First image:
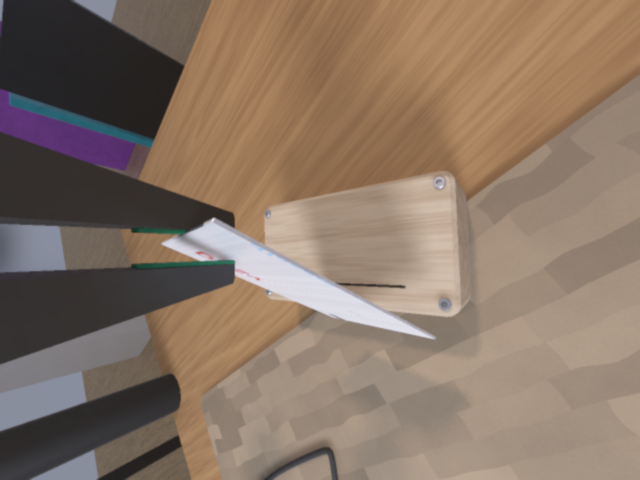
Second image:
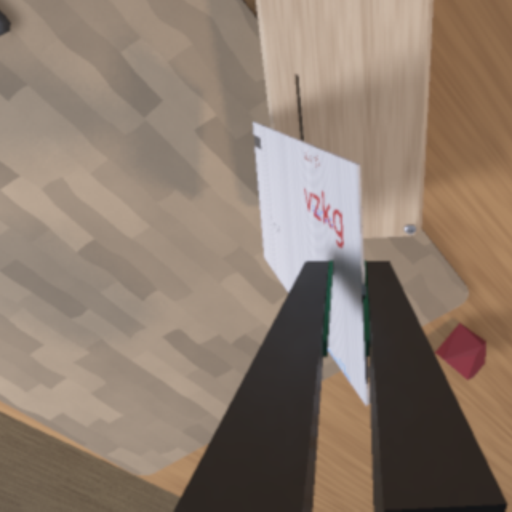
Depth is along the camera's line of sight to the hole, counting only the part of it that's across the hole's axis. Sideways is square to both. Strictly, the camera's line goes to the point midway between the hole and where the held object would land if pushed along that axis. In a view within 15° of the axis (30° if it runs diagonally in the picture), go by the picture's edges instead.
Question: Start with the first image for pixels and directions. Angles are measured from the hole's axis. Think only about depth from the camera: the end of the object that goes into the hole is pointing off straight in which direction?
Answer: Toward the camera
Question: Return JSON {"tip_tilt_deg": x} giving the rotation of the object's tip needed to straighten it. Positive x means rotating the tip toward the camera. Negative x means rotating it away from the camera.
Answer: {"tip_tilt_deg": -4}
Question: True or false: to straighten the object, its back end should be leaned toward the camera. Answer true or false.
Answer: true
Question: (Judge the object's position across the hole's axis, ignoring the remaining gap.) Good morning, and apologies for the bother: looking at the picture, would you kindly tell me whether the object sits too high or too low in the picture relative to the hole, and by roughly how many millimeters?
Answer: Too low, by 21.2 mm
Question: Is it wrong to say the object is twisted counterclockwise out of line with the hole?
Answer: Yes
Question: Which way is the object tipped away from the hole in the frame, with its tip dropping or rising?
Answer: dropping
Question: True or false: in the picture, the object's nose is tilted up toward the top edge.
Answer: False
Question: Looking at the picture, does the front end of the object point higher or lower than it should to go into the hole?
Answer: lower
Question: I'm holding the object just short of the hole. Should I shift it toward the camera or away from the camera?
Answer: I should shift it away from the camera.
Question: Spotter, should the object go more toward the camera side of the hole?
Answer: No
